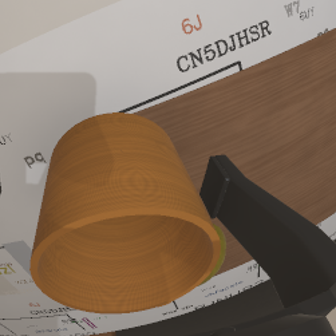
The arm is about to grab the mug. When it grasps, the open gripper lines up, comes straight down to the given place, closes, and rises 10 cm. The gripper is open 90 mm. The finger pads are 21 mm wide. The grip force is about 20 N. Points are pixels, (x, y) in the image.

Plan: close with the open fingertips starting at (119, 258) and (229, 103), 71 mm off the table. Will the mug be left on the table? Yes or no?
No
